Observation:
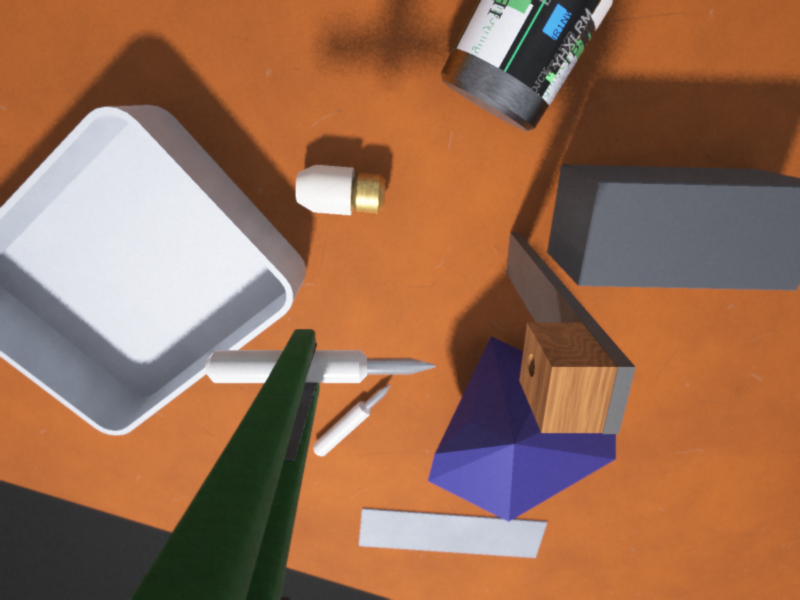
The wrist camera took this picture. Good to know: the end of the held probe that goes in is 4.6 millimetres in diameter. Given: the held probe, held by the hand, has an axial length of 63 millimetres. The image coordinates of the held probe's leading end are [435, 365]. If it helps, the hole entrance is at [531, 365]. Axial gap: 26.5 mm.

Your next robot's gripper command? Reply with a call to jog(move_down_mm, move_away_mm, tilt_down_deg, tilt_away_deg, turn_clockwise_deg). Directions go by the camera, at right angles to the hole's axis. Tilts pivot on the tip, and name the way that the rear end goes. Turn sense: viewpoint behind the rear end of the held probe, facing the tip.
jog(-0.1, -0.4, 0, 0, 0)

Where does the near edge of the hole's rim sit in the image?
[534, 365]

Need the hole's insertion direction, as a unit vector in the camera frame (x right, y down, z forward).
[1.00, 0.00, 0.00]

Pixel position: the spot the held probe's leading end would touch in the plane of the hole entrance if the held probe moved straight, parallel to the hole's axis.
[531, 365]
